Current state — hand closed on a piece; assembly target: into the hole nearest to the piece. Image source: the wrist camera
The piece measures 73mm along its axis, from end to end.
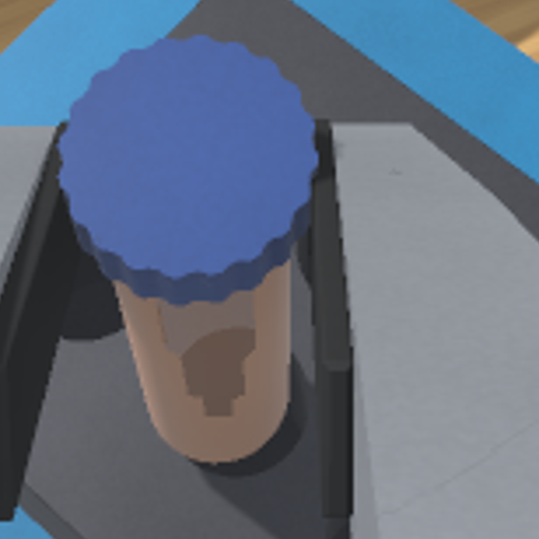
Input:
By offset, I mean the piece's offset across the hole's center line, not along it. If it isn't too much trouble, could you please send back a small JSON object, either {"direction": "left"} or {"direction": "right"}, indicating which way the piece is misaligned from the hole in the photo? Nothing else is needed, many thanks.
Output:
{"direction": "left"}
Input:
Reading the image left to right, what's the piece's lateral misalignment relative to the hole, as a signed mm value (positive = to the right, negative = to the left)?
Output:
-2 mm
